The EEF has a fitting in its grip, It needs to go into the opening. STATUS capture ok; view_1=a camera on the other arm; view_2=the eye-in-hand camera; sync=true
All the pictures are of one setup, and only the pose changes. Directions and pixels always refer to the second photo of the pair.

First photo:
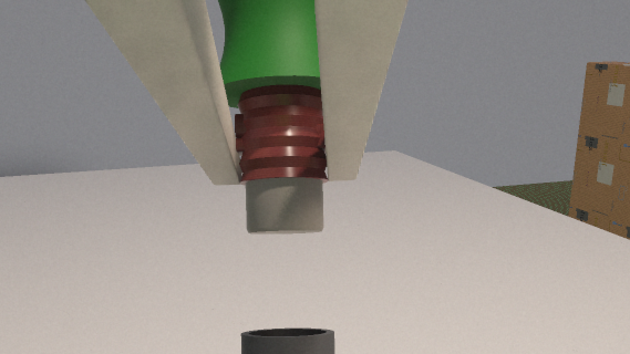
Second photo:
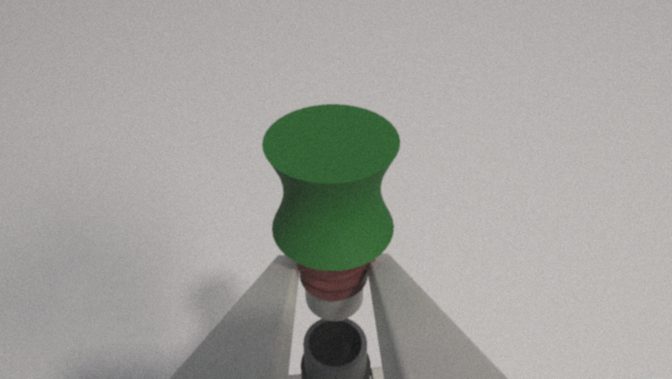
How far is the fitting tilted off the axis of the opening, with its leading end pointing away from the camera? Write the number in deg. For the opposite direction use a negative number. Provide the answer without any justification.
0
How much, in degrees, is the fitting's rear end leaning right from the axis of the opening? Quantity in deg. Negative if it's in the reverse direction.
0
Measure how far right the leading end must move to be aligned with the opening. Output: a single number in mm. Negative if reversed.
0.0
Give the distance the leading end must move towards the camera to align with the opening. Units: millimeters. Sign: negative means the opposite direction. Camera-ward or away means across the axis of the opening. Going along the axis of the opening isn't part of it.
0.0

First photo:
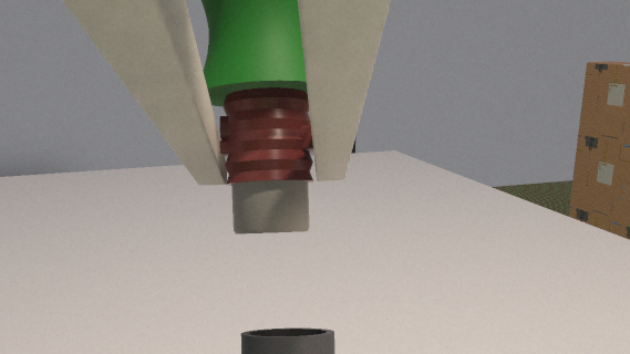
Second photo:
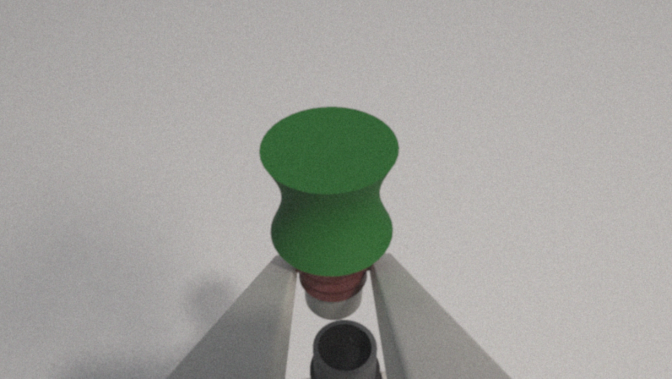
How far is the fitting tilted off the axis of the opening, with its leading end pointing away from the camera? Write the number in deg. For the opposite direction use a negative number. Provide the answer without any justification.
3
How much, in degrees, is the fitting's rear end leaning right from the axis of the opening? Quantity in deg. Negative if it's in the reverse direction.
0
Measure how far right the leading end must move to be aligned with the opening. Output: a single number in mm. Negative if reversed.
3.4
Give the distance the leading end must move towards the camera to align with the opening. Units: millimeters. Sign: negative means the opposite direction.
2.0

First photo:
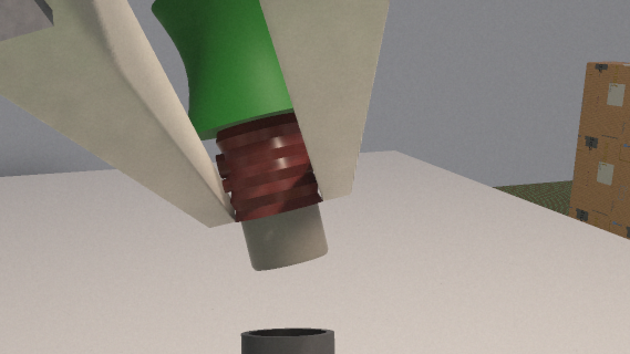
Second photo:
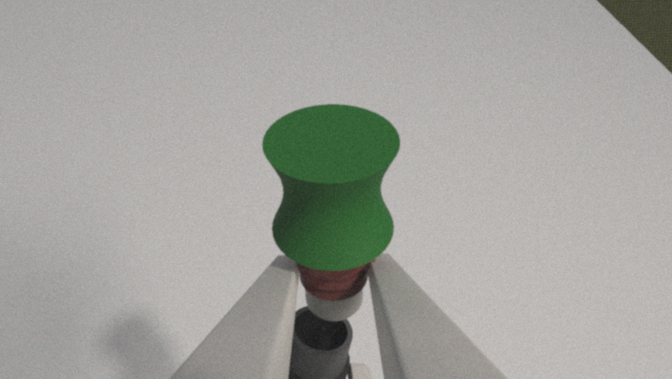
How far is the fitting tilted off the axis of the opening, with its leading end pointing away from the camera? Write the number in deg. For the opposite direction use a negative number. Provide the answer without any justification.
10
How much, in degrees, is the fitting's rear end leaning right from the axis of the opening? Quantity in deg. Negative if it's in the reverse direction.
-10
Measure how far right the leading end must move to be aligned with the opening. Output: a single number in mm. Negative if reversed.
-1.8
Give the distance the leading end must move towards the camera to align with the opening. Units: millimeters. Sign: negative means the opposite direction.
-2.3
